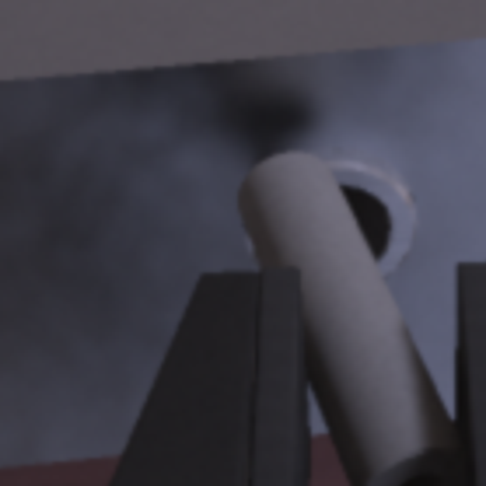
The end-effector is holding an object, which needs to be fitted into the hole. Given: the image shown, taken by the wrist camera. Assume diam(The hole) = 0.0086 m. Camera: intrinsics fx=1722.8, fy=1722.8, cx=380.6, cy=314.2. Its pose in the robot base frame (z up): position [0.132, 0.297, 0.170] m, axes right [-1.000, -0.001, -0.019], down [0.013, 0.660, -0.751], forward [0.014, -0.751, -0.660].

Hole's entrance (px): (332, 234)
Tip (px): (286, 194)
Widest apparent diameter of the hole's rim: 119 px
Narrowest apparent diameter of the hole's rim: 92 px
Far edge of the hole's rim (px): (339, 279)
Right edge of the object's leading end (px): (334, 181)
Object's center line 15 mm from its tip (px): (348, 333)
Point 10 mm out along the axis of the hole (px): (348, 325)
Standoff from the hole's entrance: 2.2 mm
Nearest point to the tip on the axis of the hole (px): (336, 253)
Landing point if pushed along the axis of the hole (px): (283, 174)
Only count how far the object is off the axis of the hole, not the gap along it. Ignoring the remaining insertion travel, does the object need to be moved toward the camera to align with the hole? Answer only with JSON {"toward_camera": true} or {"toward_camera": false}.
{"toward_camera": false}
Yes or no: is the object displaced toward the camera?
Yes
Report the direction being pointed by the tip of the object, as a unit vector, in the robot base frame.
[0.30, -0.95, 0.01]
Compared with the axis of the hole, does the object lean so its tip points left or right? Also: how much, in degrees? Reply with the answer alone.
10° left
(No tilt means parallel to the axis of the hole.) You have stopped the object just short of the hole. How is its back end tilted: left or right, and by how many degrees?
Right, 10°
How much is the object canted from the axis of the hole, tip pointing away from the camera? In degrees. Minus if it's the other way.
-1
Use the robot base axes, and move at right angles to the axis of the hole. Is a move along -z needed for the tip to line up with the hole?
Yes
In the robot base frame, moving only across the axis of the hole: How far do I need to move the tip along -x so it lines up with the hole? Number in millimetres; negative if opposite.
3.2
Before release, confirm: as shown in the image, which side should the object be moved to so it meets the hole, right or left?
Right
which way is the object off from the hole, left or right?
left
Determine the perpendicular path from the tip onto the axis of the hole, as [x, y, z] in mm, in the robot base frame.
[-3.2, -0.4, -5.7]
